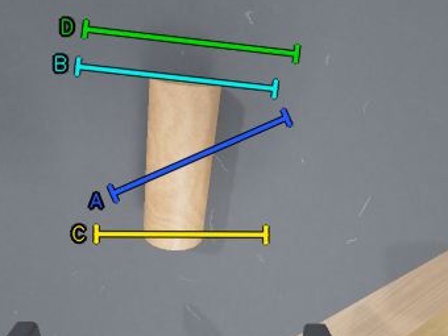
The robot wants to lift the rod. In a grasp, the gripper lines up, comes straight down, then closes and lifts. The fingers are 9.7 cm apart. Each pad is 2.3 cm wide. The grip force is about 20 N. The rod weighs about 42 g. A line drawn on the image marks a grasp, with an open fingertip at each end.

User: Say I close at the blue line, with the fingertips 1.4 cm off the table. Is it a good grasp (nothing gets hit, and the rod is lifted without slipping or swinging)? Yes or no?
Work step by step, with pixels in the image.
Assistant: Open fingertips: (113, 193) and (286, 117)
Way in: clear.
The fingers overlap it by 1.9 cm from their tips.
Width at the pads: 4.1 cm
Once gripped, the pads press on it head-on.
Weight: about 42 g
Center of mass: (178, 164), 0.1 cm horizontally from the middle of where it's gripped
The pads can hold that.
Answer: Yes
